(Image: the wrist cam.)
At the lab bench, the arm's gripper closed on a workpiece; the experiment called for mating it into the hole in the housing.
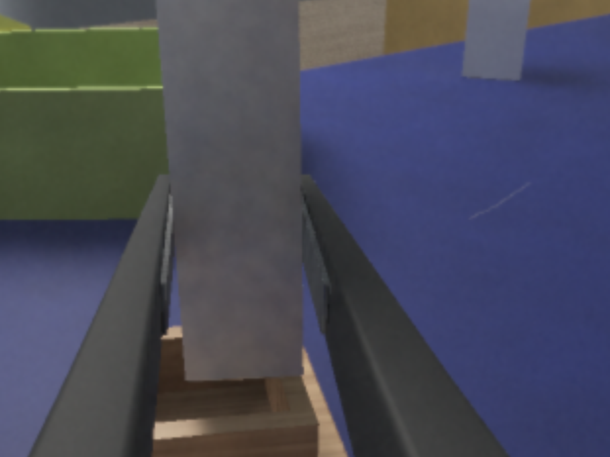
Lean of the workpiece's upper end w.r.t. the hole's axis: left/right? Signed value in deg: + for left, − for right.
2
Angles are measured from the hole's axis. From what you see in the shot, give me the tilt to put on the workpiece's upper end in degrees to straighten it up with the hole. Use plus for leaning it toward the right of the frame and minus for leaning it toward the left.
2°
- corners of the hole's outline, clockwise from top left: [140, 340], [264, 330], [290, 410], [144, 424]
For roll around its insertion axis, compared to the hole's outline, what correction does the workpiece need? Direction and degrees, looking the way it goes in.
Counterclockwise 6°
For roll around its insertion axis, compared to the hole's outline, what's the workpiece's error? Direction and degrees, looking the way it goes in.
Clockwise 6°
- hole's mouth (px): [209, 372]
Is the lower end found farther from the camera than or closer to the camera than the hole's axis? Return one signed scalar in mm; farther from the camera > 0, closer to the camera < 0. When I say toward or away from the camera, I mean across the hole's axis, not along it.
1.4
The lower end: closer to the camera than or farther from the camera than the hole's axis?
farther
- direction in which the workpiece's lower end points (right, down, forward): [0.06, 0.93, 0.35]
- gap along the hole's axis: 4.1 mm
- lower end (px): [242, 348]
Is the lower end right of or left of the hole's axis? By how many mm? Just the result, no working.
right, 5.9 mm
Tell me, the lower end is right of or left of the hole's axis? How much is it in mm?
right, 5.9 mm
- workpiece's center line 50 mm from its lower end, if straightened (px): [239, 76]
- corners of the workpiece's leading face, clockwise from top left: [193, 323], [286, 319], [297, 376], [191, 381]
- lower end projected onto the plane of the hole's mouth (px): [242, 367]
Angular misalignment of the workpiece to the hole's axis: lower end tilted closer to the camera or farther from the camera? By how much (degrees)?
0°
